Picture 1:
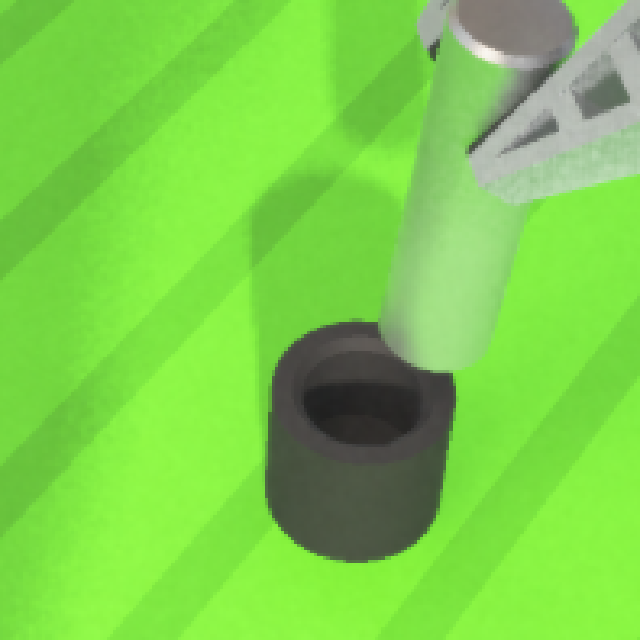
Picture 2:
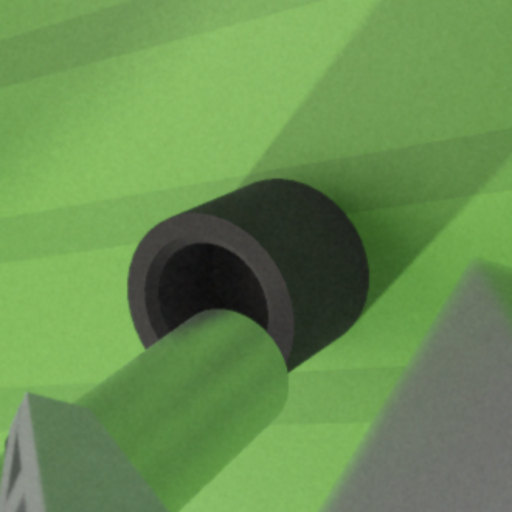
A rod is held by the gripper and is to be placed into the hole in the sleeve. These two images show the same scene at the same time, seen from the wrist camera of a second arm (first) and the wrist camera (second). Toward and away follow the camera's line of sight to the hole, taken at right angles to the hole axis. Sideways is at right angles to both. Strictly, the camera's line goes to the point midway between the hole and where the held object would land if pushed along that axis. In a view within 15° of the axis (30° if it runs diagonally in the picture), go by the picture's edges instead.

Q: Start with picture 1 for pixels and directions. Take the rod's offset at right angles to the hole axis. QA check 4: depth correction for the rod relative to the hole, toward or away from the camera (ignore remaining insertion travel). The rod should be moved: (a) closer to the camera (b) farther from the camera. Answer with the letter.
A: a

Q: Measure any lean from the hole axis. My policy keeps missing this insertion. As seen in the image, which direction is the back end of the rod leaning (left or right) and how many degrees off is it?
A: Right, 4 degrees

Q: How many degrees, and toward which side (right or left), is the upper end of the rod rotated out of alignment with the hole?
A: 4° to the right

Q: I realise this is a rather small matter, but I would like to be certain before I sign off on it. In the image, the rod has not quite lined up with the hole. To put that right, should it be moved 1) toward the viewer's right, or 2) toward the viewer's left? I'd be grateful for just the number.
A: 2
